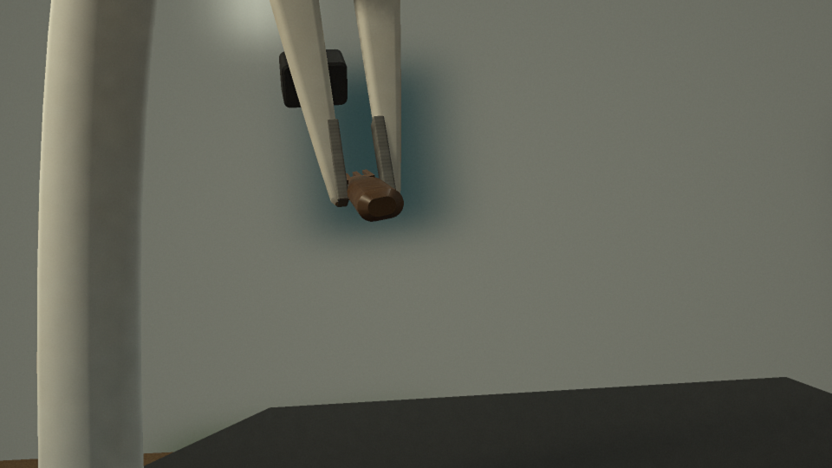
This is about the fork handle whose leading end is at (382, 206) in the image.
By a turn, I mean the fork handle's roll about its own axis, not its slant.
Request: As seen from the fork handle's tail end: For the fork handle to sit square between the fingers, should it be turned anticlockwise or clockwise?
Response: anticlockwise

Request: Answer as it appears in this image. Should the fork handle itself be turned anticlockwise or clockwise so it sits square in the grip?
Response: clockwise
